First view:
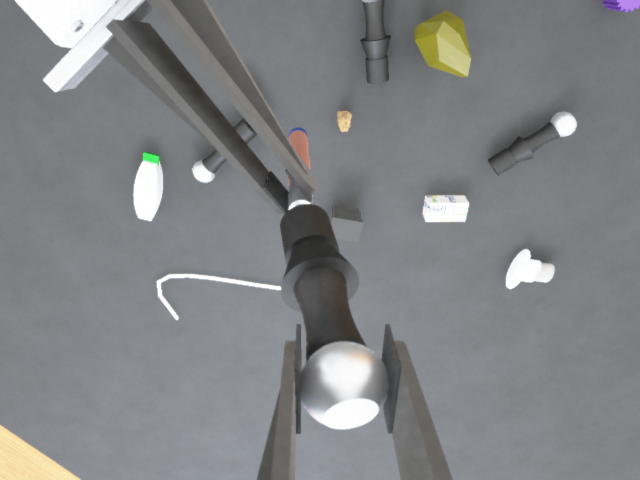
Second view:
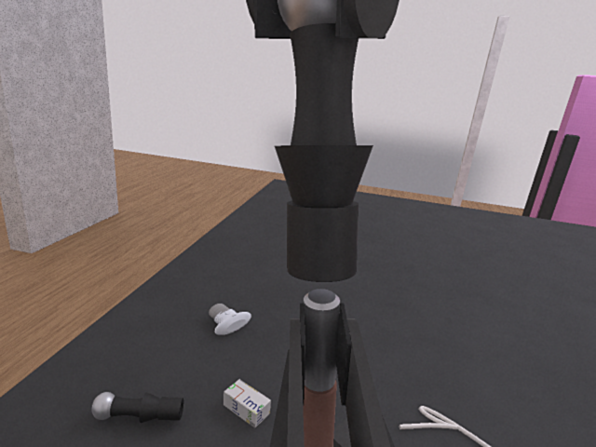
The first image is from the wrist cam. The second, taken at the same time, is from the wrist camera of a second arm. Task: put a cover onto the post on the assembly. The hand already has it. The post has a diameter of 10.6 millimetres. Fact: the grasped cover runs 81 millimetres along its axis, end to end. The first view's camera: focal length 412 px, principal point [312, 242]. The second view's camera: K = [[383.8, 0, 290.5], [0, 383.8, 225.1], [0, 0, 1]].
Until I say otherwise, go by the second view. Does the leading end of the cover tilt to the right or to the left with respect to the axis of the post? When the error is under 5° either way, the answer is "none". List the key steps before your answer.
Leading end at [321, 270]
50 mm back along its center line: [323, 90]
If it were straight, that would be at [327, 88]
The difference has a component of 4.0 px to the left
At about 3.96 px/mm, that's 4.0 / 3.96 = 1.0 mm
Its rear end leans asin(1.0 / 50) = 1° that way, so its leading end points to the right
So: none

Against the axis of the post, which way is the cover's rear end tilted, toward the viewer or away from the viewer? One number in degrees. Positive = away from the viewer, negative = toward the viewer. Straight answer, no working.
11
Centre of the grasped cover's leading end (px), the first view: [304, 224]
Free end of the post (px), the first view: [301, 212]
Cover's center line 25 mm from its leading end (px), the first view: [314, 265]
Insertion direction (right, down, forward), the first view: [-0.04, -0.51, 0.86]
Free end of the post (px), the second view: [321, 296]
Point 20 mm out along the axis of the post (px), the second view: [323, 233]
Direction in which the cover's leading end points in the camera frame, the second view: [0.00, 0.98, 0.19]
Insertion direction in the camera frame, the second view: [0.00, 0.93, 0.38]
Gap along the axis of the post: 7.3 mm
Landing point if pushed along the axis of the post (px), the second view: [320, 292]
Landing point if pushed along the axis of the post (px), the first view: [304, 215]
